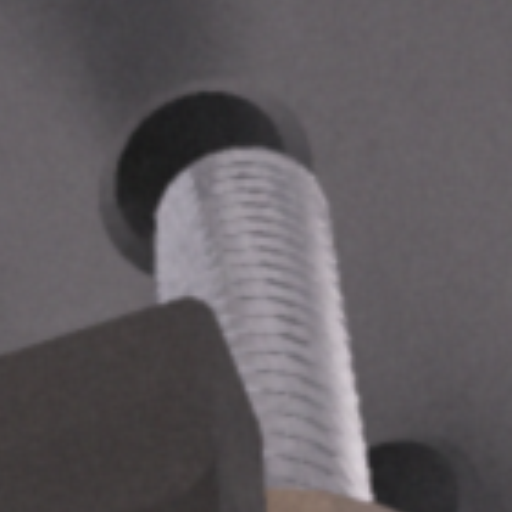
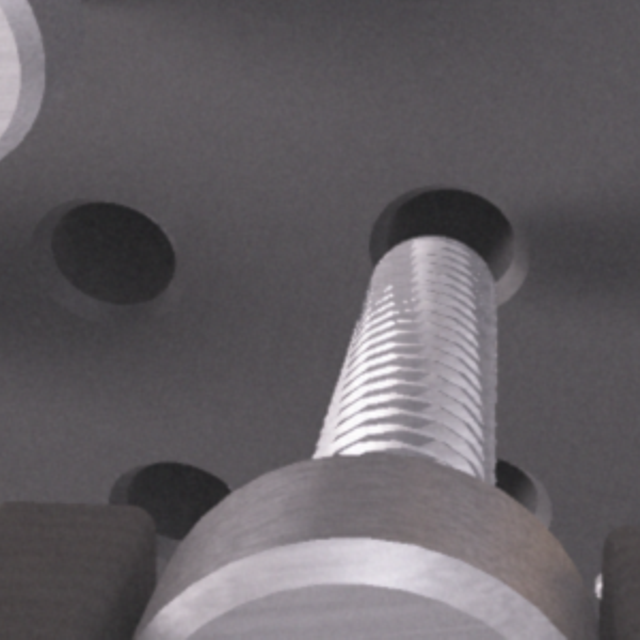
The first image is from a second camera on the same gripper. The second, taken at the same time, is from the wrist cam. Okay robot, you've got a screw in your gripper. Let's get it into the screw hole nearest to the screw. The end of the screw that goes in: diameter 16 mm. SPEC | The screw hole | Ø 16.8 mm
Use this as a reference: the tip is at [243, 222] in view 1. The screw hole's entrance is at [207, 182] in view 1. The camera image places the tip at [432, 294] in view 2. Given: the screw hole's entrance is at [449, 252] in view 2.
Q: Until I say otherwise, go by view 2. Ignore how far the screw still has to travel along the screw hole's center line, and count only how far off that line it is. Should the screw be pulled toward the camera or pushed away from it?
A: pulled
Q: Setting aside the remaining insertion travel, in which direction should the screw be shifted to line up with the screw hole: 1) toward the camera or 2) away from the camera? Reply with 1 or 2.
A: 1
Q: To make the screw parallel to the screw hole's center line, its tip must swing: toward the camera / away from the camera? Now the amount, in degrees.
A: Toward, 16°
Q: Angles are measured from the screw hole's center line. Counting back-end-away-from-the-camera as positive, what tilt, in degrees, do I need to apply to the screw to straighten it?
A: 16 degrees
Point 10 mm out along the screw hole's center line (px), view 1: [238, 225]
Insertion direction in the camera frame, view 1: [-0.37, -0.28, 0.89]
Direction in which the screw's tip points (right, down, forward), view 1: [-0.11, -0.34, 0.94]
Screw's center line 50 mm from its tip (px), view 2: [390, 558]
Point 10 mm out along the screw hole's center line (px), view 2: [441, 303]
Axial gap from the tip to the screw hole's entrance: 7.4 mm
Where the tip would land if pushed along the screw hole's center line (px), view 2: [439, 257]
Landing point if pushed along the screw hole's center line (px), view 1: [220, 190]
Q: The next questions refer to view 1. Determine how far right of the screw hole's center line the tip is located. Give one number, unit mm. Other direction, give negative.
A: 1.2
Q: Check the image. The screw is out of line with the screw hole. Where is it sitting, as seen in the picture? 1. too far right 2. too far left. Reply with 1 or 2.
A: 1
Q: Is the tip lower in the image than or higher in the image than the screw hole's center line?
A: Lower
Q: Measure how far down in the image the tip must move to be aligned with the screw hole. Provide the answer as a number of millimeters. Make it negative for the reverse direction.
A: -1.0
